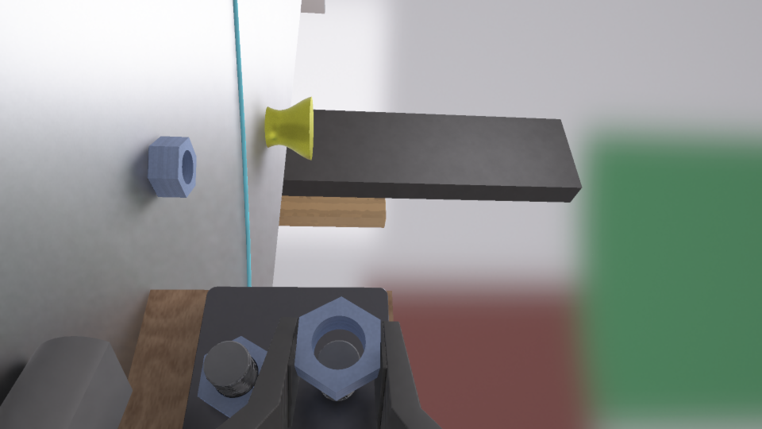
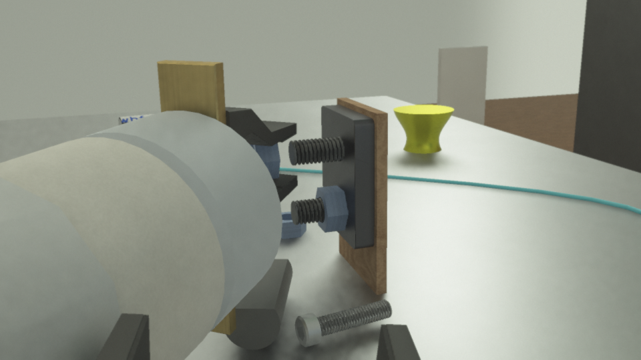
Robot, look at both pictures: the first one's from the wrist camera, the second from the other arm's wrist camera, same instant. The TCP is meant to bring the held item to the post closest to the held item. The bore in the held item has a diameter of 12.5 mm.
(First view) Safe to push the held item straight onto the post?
Yes. It's lined up and straight, so slide it straight on.
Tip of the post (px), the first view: (338, 361)
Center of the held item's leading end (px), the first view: (339, 353)
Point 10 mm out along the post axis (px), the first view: (338, 351)
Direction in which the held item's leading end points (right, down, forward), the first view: [-0.07, 0.52, 0.85]
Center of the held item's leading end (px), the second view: (275, 154)
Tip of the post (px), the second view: (291, 153)
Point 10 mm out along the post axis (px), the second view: (269, 155)
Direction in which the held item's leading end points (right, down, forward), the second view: [0.96, -0.11, 0.27]
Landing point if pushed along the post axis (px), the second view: (291, 153)
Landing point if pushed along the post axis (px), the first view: (338, 361)
